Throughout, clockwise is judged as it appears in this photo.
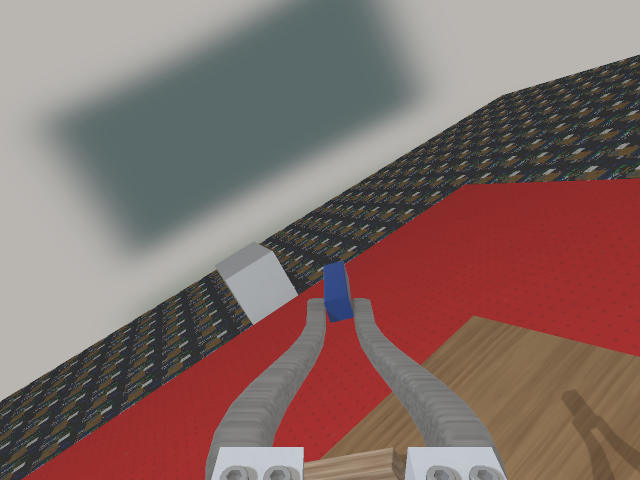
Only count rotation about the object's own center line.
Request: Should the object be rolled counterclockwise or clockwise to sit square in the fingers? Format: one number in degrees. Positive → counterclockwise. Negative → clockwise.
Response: -16
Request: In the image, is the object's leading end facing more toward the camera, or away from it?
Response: Away
